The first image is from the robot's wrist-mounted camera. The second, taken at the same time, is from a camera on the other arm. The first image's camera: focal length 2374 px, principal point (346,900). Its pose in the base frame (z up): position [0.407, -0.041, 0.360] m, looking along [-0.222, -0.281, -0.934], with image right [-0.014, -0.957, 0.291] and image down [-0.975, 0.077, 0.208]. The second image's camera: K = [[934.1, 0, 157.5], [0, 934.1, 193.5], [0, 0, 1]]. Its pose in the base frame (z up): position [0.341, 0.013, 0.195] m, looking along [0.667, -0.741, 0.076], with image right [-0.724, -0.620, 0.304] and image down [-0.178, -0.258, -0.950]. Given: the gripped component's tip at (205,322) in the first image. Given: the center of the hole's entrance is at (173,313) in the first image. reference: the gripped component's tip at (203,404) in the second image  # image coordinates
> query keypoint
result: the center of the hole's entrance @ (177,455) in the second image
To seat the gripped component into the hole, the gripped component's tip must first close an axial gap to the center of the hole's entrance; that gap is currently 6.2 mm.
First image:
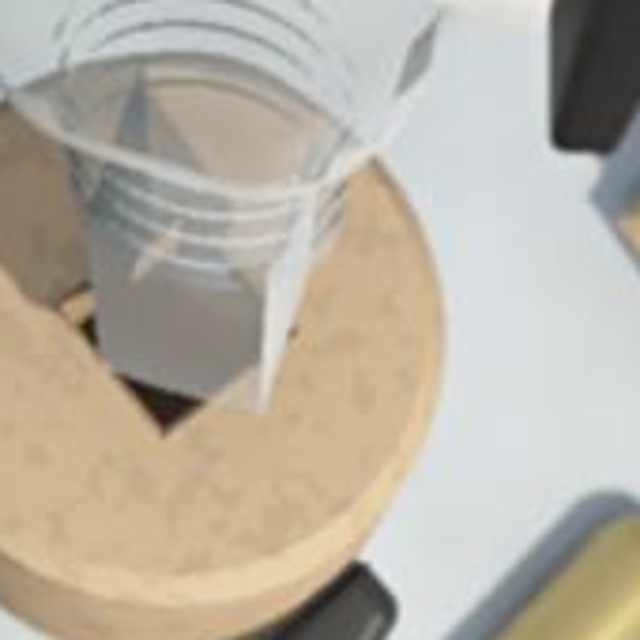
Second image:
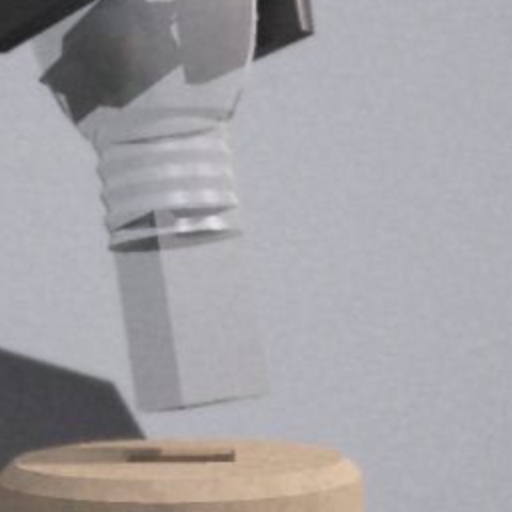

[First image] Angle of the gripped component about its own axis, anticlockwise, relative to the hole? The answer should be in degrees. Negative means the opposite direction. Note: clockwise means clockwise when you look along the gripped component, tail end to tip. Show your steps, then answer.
Across its tip, its midline runs from (130,299) to (280,346)
Matched to the hole, that would run from (154,266) to (256,379)
So it's rolled about 32° anticlockwise
Answer: 32
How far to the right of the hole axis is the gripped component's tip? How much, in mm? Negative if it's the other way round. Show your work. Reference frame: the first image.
Tip at (205,322), hole at (173,313)
Gap along the axis ≈ 6.2 mm
Pushed straight in, it lands at (199,347)
Its miss has a component of 32.3 px to the right
Scale that way ≈ 12.93 px/mm
Offset = 32.3 / 12.93 = 2.5 mm
Answer: 2.5
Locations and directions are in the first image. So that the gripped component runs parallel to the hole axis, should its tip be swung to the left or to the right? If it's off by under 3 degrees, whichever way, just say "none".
left
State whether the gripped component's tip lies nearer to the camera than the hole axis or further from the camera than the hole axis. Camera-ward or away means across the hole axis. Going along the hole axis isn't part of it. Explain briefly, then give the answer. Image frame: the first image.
The first image: tip at (205,322), hole at (173,313)
The second image: tip at (203,404), hole at (177,455)
Let g be the gap along the axis, d the offset away from the first image's camera, and s the offset to the right in the first image
s ≈ 2.5 mm
In the first image it looks -0.2 mm out along the axis: 0.32 g + 0.95 d - 0.02 s = -0.2
In the second image it looks 6.1 mm out along the axis: 0.99 g + 0.09 d + 0.07 s = 6.1
Solving: g = 6.2 mm, d = -2.2 mm
Answer: nearer
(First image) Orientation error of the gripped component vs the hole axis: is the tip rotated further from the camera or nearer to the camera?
nearer
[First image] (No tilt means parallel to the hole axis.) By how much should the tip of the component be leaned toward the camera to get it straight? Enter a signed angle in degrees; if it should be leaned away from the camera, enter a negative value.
-6°
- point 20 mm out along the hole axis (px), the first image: (189,221)
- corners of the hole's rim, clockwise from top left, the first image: (56,299), (183,200), (289,327), (163,427)
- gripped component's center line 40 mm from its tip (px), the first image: (206,26)
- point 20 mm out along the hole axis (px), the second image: (174,294)
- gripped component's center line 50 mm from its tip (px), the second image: (144,30)
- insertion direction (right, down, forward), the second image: [0.02, 0.99, -0.16]
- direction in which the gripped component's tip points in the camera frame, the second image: [0.15, 0.97, -0.19]
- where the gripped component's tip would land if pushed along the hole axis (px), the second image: (204,455)
